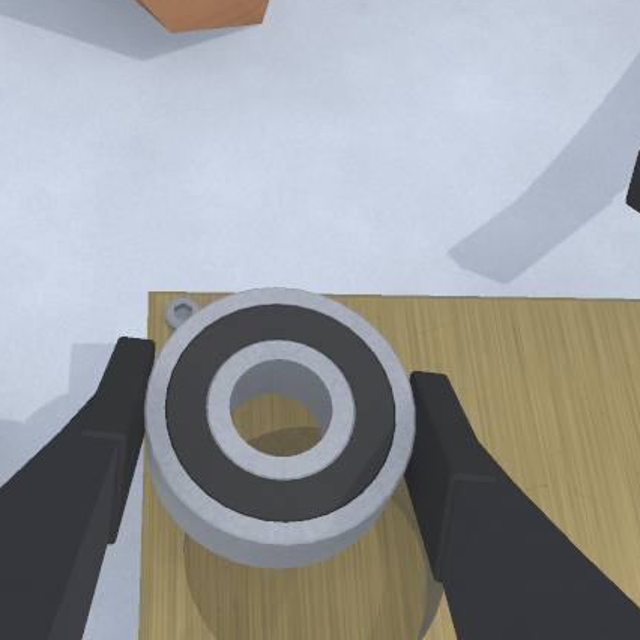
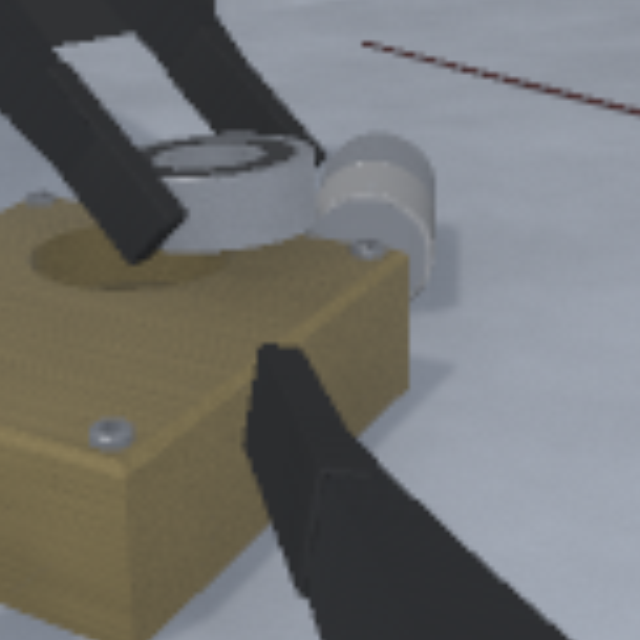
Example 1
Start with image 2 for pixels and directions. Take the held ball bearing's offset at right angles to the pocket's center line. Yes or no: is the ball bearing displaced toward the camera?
Yes
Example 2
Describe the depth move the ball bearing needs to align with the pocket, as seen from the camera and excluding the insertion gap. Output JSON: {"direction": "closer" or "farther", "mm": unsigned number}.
{"direction": "farther", "mm": 2}
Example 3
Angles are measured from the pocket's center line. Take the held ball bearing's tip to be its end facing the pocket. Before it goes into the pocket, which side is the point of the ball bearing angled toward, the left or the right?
It's angled toward the right.
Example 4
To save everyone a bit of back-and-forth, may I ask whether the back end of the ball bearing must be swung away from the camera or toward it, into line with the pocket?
Toward
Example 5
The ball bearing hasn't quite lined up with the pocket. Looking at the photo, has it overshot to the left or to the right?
It has overshot to the right.
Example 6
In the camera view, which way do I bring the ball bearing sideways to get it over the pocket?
To the left
